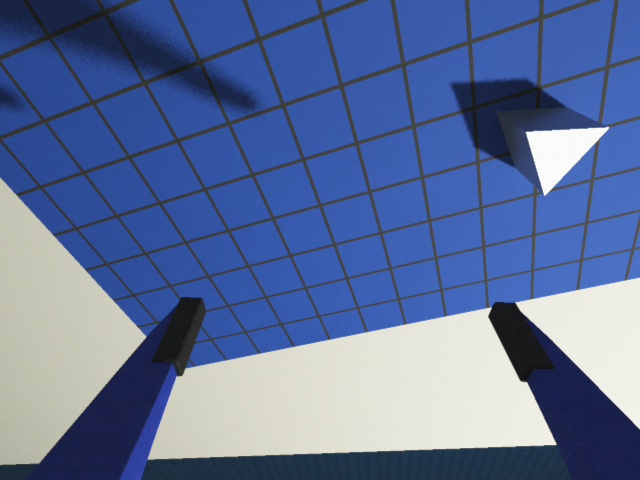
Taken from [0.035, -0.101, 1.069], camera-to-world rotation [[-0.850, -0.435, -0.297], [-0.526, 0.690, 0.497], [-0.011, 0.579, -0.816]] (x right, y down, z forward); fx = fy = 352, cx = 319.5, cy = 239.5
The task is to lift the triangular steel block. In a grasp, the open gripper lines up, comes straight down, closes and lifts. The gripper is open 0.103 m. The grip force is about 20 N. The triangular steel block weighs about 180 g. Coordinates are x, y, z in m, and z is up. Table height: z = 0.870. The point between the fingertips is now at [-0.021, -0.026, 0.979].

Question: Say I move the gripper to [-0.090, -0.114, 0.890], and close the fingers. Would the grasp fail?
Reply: No.

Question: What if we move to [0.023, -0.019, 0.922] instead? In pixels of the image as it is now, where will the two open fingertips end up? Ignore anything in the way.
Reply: [143, 187] and [363, 190]

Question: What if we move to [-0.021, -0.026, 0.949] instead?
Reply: [224, 253] and [463, 257]

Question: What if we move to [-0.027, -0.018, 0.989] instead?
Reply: [204, 344] and [493, 348]

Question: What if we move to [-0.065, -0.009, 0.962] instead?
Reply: [291, 334] and [513, 338]

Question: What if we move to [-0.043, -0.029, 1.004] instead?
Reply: [251, 382] and [575, 387]

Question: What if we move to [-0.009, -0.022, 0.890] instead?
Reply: [224, 185] and [407, 187]

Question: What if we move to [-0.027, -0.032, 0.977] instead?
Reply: [228, 295] and [510, 300]
